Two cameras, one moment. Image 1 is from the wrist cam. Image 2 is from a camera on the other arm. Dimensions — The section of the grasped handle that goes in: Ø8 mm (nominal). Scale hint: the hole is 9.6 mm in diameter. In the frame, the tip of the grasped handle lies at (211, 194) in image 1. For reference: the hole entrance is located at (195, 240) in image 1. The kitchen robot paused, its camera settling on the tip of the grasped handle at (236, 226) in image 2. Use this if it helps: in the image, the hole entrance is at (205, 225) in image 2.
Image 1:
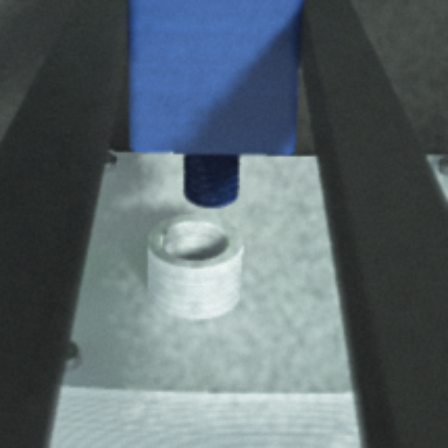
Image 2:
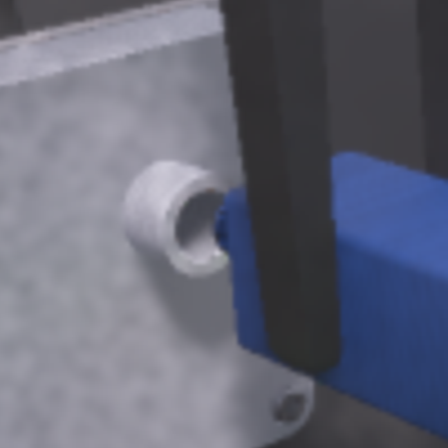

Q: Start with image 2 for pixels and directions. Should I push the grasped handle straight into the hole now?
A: Not yet. Shift the grasped handle 1.4 mm down in the image and 3.4 mm farther from the camera. Then push it straight in.
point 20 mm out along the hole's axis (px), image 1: (197, 123)
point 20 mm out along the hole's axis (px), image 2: (298, 261)
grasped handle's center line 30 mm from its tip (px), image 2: (390, 284)
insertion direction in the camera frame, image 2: [-0.66, -0.25, 0.71]
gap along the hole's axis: 10.2 mm
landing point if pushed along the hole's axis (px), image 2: (190, 208)
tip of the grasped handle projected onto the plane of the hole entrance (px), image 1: (209, 252)
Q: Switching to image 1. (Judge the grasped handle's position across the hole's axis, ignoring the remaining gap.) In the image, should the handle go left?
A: Yes
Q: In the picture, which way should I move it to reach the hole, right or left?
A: left
